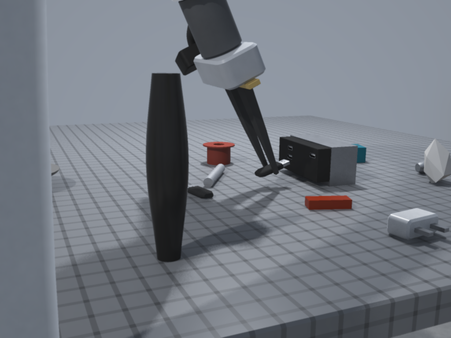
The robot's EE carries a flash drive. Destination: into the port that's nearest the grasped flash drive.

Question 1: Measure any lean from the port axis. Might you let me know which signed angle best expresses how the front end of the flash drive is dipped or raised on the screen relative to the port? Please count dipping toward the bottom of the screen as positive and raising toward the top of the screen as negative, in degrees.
-17°
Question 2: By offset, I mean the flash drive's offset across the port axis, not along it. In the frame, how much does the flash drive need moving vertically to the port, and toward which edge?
5.7 mm, toward the top edge
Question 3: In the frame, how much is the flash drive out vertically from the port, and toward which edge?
5.7 mm, toward the bottom edge
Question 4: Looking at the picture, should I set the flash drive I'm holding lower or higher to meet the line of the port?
higher
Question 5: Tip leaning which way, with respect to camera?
Away from the camera.
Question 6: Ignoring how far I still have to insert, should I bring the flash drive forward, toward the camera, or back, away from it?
I should bring it forward.
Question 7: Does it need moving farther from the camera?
No.
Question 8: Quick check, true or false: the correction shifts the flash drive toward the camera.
True
